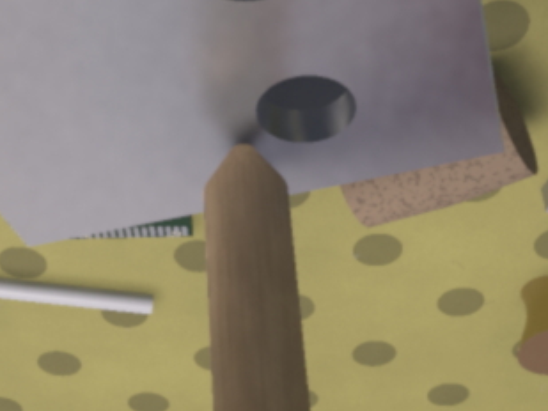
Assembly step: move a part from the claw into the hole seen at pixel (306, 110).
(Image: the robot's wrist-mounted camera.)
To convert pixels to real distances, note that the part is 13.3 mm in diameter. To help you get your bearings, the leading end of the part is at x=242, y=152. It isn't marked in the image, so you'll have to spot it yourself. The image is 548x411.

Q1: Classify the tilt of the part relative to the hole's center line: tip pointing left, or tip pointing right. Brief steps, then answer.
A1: Tip at x=242, y=152
30 mm back along its center line: x=254, y=312
If it were straight, that would be at x=246, y=312
The difference has a component of 7.9 px right
At about 6.88 px/mm, that's 7.9 / 6.88 = 1.1 mm
Its back end leans asin(1.1 / 30) = 2° that way, so its tip points left
Answer: Left
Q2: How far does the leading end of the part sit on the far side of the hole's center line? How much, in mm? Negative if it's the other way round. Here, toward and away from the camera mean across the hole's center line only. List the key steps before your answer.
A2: Tip at x=242, y=152, hole at x=306, y=110
Gap along the axis ≈ 1.5 mm
Pushed straight in, it lands at x=242, y=145
Its miss has a component of 32.0 px farther from the camera
Scale that way ≈ 4.15 px/mm
Offset = 32.0 / 4.15 = 7.7 mm
Answer: 7.7
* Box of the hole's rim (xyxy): [256, 75, 356, 142]
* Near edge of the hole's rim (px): x=305, y=75
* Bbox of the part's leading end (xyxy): [229, 144, 256, 161]
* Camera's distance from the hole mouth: 16.6 cm
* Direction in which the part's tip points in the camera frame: [-0.07, -0.84, 0.55]
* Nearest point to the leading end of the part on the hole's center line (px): x=306, y=117
